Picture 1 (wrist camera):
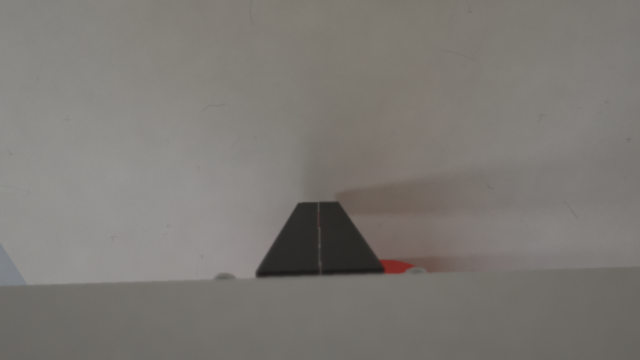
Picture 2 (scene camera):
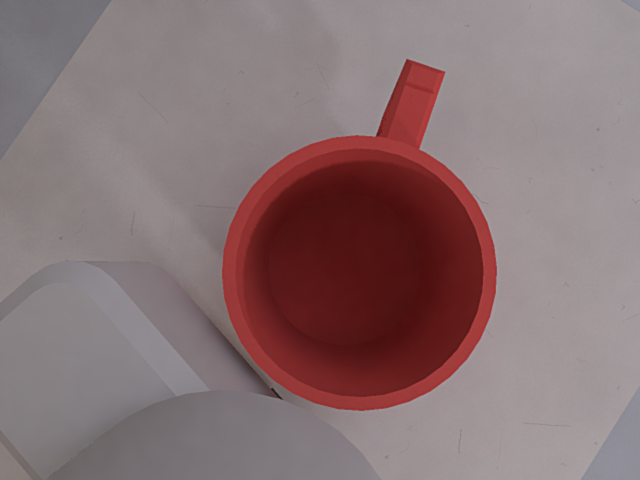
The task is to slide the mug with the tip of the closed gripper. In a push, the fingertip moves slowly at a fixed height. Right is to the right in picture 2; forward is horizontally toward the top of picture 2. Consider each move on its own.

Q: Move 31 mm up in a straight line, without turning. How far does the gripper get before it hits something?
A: All the way

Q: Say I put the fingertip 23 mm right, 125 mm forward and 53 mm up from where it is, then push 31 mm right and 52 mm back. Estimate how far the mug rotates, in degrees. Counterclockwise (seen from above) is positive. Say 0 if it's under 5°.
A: -39
